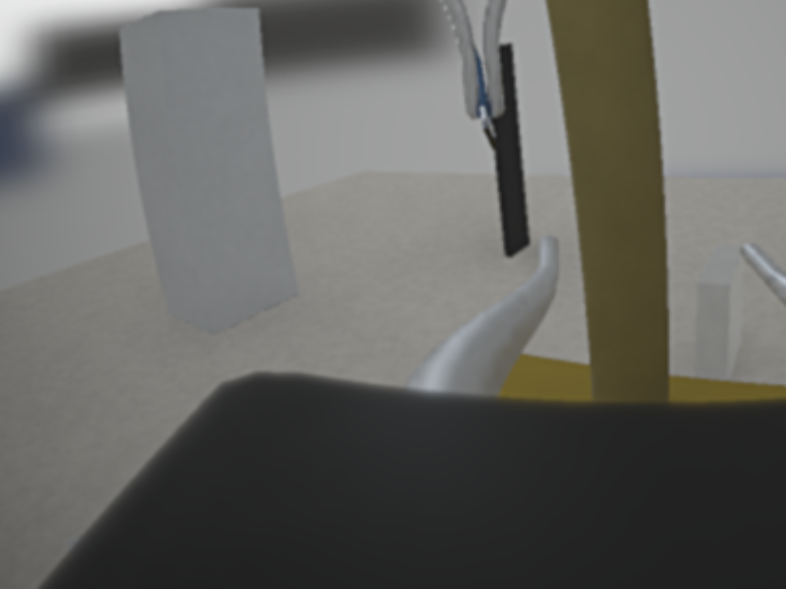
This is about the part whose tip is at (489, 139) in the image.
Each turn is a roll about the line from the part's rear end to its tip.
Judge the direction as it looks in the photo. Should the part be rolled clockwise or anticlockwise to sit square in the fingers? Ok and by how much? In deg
clockwise, 17 degrees
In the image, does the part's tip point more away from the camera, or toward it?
toward
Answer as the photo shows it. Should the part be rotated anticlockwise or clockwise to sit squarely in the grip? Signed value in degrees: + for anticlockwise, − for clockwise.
-17
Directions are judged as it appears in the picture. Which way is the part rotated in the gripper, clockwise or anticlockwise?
anticlockwise
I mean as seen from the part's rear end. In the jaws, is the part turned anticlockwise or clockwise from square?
clockwise
